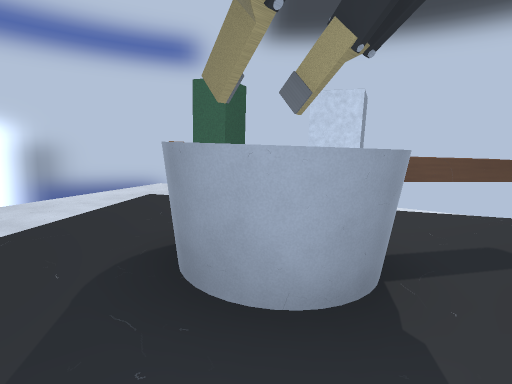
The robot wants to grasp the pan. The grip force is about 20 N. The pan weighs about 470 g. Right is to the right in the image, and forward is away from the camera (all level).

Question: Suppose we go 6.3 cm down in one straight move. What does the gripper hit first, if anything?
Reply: The pan
